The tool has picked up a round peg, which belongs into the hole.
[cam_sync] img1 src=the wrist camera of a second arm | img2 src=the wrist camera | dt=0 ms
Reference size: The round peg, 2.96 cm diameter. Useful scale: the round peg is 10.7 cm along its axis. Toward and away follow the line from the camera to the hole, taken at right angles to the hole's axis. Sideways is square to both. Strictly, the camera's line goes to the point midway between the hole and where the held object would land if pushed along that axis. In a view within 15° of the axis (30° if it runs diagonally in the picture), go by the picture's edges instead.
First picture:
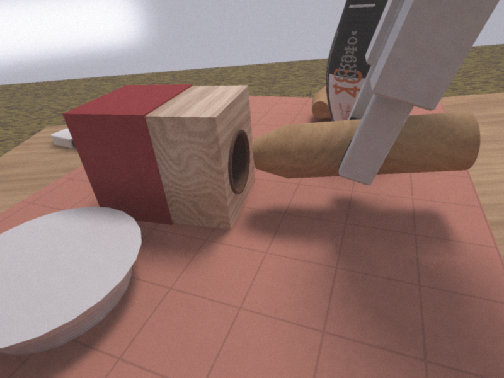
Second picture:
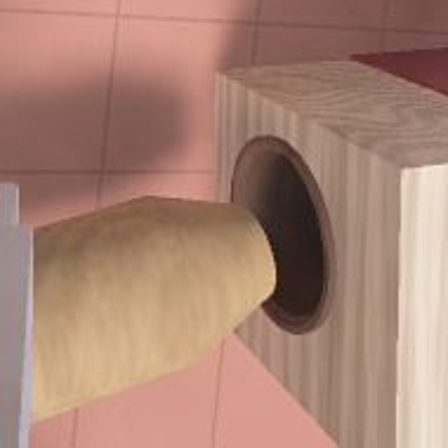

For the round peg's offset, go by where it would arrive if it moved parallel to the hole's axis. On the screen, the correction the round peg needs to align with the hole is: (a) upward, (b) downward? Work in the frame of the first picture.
(b) downward
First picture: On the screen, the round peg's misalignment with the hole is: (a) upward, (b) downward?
(a) upward
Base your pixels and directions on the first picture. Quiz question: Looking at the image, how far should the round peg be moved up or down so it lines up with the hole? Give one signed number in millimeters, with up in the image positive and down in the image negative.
-5.2 mm
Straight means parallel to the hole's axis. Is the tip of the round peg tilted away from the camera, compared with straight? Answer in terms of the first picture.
No
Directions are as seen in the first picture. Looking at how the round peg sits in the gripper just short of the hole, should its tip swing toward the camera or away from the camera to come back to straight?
Its tip should swing 6° away from the camera.
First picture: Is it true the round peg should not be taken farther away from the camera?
No
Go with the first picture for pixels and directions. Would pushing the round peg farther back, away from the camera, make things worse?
No
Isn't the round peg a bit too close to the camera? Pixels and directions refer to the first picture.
Yes
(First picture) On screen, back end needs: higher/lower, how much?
Lower, 6°
